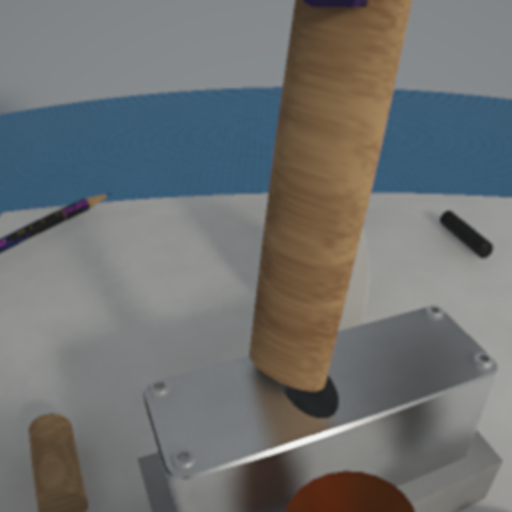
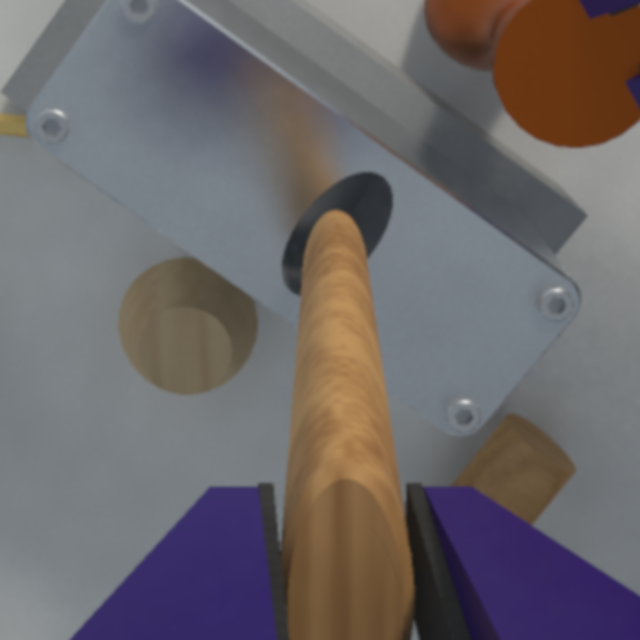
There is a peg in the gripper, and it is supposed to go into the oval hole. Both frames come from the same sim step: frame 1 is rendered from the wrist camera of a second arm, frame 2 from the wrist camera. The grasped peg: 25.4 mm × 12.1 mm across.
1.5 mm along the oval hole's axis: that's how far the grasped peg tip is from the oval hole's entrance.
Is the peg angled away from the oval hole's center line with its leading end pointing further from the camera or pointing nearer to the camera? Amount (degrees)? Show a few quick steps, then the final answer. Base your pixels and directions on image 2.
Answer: Leading end at (335, 276)
50 mm back along its center line: (337, 365)
If it were straight, that would be at (363, 404)
The difference has a component of 41.6 px nearer to the camera
At about 6.51 px/mm, that's 41.6 / 6.51 = 6.4 mm
Its back end leans asin(6.4 / 50) = 7° that way, so its leading end points further from the camera
So: further, 7°
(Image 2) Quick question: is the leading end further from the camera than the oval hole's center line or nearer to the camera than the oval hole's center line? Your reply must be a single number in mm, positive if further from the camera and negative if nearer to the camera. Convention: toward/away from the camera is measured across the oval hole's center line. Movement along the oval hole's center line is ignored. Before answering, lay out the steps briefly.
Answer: Image 2: leading end at (335, 276), oval hole at (336, 234)
Image 1: leading end at (285, 371), oval hole at (307, 384)
Let g be the gap along the axis, d the offset away from image 2's camera, and s the offset to the right in image 2
s ≈ -2.1 mm
In image 2 it looks 7.3 mm out along the axis: 0.34 g + 0.94 d + 0.01 s = 7.3
In image 1 it looks 3.8 mm out along the axis: 0.72 g + 0.18 d - 0.68 s = 3.8
Solving: g = 1.5 mm, d = 7.3 mm
So: 7.3
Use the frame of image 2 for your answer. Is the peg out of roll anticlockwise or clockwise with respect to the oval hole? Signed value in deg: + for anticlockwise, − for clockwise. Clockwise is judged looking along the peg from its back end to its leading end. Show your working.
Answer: Across its leading end, its midline runs from (308, 275) to (362, 277)
Matched to the oval hole, that would run from (313, 259) to (356, 292)
So it's rolled about 36° anticlockwise
So: 36
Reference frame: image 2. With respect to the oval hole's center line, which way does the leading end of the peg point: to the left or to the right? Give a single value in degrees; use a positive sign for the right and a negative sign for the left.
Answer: 3
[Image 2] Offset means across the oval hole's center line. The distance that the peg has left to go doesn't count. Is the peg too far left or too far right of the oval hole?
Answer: left
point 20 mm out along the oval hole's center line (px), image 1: (308, 330)
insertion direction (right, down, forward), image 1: [0.00, 0.77, 0.64]
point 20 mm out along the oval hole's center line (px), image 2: (346, 274)
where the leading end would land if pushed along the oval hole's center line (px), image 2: (334, 273)
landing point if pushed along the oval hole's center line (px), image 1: (285, 374)
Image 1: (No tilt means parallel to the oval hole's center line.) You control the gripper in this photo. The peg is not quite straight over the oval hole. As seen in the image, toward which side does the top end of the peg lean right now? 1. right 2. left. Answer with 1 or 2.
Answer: 1
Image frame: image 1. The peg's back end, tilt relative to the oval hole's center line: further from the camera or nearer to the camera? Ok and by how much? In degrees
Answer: 0°
